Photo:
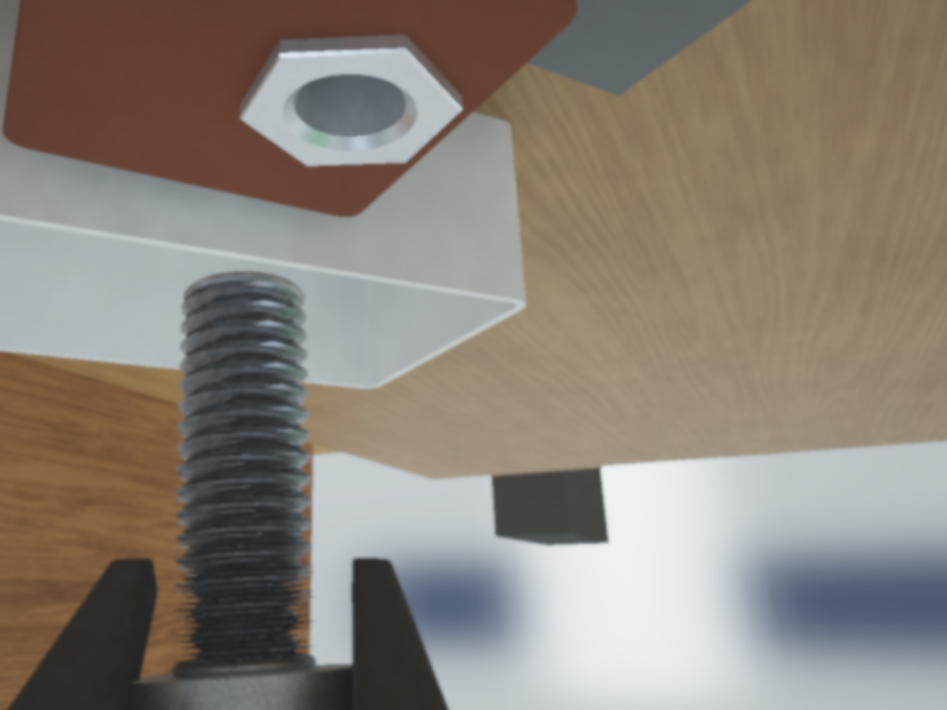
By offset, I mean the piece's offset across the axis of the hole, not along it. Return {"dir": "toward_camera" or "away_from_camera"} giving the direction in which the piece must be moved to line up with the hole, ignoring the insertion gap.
{"dir": "away_from_camera"}

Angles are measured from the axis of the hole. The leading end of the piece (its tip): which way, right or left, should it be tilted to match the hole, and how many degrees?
Right, 3°

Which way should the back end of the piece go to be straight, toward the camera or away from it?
Away from the camera, by 2°.

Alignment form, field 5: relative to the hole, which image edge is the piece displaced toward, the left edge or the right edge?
Left edge

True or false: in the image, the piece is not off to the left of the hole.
False
